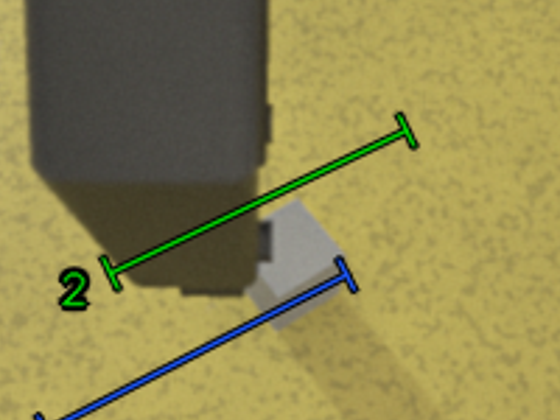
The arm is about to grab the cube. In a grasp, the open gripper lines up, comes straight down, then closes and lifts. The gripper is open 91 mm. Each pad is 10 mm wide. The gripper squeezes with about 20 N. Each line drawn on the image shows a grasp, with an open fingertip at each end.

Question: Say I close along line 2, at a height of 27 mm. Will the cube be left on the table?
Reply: Yes
